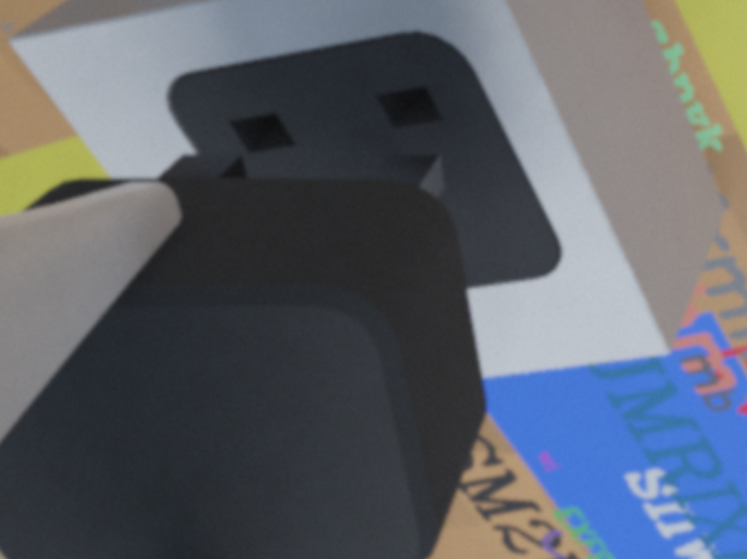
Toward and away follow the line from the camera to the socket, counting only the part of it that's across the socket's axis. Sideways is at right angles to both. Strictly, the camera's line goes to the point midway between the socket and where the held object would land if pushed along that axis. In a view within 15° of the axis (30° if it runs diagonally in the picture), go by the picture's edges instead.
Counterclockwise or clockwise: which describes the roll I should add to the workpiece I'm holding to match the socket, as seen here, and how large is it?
Counterclockwise, 15.3°.
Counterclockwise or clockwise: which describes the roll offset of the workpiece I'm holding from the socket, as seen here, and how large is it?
Clockwise, 15.3°.
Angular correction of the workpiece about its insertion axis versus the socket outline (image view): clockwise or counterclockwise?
counterclockwise
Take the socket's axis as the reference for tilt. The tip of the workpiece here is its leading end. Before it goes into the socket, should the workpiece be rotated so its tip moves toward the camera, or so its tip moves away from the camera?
It should be rotated so its tip moves toward the camera.
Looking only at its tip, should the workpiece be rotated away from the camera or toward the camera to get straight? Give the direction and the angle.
Toward the camera, 12.8°
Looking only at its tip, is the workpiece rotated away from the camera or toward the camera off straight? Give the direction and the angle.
Away from the camera, 12.8°
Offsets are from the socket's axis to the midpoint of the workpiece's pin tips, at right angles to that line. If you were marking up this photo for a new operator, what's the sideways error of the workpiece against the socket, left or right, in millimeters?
Right, 1.1 mm
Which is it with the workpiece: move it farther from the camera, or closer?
Move it farther from the camera, 6.8 mm.
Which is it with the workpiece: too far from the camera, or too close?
Too close to the camera, 6.8 mm.
